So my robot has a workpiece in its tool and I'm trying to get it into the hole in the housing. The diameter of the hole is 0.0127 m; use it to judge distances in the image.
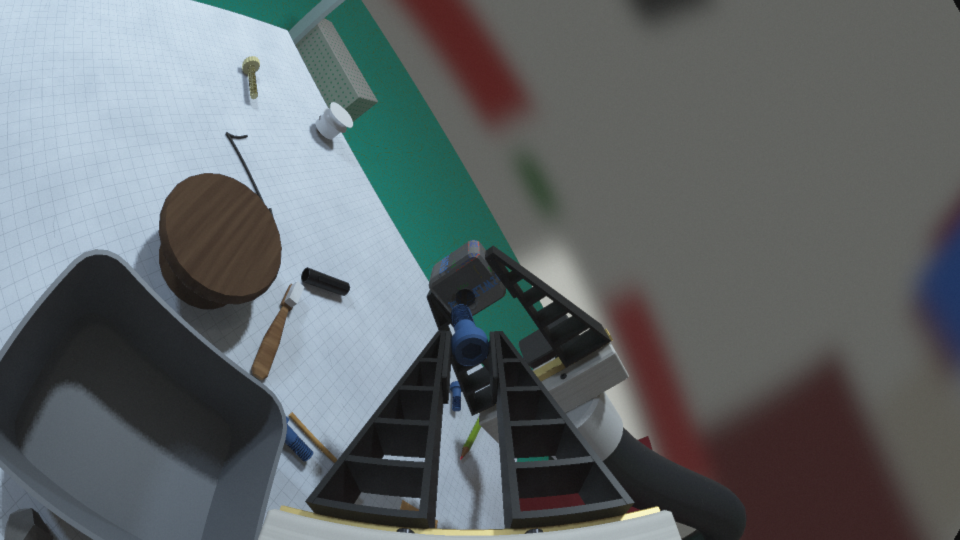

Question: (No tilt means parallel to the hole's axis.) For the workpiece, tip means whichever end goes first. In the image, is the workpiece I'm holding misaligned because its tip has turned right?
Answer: No
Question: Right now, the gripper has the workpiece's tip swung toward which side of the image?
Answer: Left
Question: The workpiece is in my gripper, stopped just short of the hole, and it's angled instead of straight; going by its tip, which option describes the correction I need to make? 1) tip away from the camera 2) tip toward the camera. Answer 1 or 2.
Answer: 2
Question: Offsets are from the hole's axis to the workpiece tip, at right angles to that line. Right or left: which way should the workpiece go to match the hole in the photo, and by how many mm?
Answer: Right, 2 mm
